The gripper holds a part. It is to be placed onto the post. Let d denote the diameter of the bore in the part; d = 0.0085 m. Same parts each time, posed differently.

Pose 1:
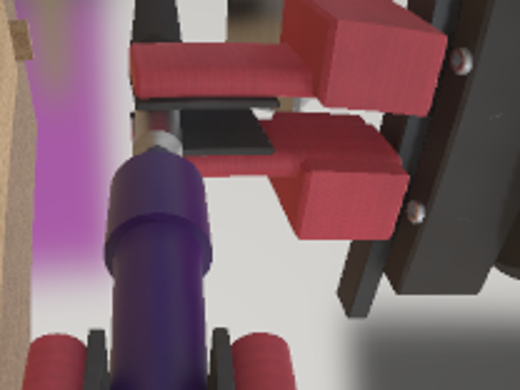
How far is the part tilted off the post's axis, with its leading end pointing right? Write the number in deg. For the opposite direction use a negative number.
0.0
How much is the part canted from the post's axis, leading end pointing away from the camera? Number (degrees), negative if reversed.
0.0

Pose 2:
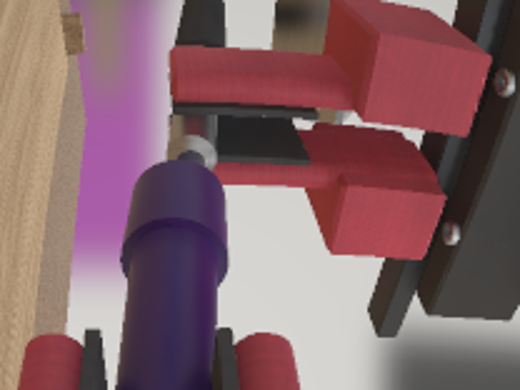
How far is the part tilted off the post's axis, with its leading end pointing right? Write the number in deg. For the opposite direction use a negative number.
-1.2
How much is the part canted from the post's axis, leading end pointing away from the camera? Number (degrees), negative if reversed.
2.4

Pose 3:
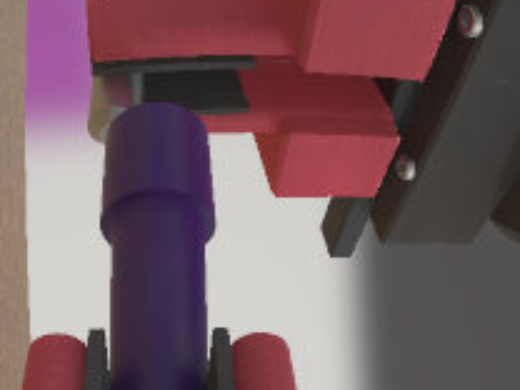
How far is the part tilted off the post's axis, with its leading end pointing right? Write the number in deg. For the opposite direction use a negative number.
0.0
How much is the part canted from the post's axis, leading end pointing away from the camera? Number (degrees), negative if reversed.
0.0

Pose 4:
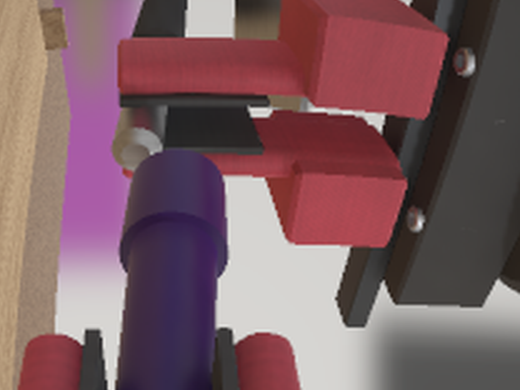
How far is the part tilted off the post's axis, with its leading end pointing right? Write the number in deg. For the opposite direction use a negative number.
0.0
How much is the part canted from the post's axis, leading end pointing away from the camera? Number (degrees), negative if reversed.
0.0

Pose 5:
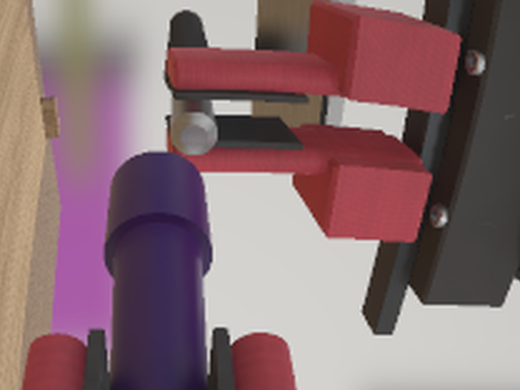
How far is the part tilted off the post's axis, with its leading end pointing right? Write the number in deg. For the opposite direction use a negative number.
-2.3
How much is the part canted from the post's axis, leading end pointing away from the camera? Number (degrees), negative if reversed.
-8.6
